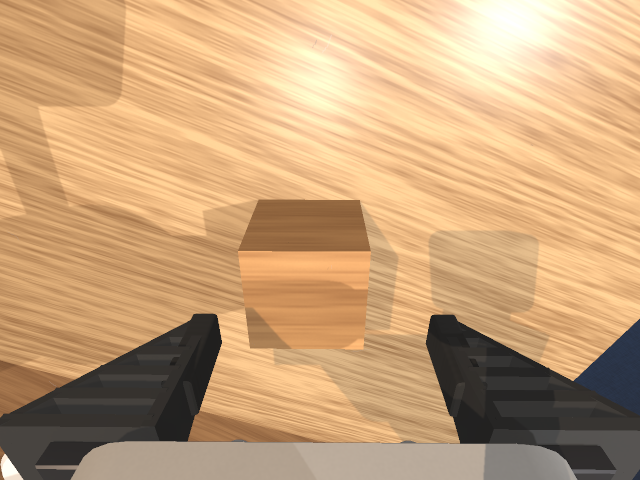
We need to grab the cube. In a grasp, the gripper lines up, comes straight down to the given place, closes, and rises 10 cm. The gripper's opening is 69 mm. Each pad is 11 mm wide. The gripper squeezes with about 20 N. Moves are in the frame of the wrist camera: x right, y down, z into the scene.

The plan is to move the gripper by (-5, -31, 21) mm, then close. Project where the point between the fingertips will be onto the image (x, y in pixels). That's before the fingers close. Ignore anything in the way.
(309, 235)

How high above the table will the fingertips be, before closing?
32 mm

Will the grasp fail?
No.

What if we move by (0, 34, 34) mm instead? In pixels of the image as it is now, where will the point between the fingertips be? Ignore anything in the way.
(322, 389)

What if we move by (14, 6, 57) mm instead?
(350, 313)

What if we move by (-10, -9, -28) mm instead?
(287, 319)

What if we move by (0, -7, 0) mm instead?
(323, 308)

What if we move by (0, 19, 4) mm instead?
(323, 382)

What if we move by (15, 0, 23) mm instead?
(362, 315)
